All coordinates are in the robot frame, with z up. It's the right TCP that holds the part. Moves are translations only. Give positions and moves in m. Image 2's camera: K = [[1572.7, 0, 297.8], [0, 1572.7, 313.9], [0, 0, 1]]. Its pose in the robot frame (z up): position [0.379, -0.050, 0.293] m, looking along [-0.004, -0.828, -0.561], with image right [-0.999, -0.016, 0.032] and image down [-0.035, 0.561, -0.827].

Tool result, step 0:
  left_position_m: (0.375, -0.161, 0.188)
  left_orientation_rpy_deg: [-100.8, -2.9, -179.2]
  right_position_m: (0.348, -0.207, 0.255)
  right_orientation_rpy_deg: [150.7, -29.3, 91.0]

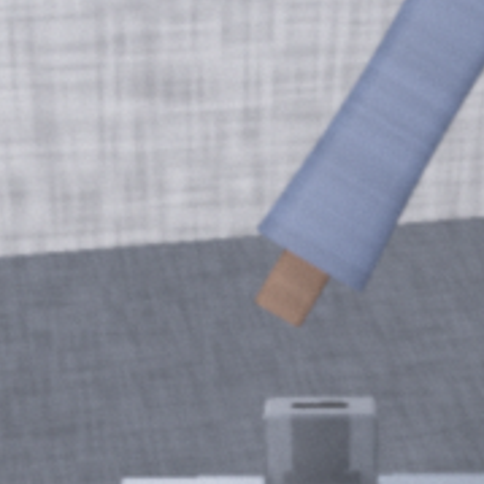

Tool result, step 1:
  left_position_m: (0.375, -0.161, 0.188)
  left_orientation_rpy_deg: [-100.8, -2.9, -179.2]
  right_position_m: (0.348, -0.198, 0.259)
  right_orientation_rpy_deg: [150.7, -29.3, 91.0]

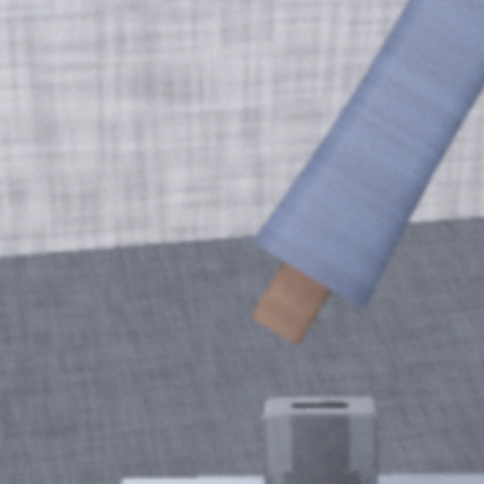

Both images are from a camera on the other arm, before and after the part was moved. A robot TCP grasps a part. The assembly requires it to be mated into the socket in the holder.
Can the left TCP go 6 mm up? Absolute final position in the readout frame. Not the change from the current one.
(0.375, -0.161, 0.194)
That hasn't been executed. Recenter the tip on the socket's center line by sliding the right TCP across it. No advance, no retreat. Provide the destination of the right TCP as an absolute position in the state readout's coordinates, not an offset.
(0.344, -0.201, 0.258)
